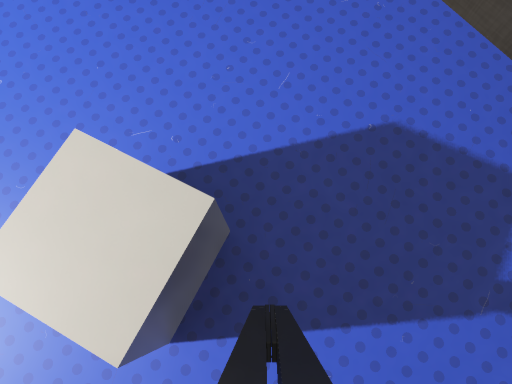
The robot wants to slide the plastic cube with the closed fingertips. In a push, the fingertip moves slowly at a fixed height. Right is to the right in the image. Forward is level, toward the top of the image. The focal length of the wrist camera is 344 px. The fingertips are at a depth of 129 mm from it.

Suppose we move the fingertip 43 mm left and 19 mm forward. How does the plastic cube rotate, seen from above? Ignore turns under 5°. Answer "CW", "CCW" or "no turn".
no turn

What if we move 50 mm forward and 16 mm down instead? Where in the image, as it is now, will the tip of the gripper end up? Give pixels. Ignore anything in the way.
(267, 196)

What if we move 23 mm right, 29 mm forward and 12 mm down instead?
(321, 241)
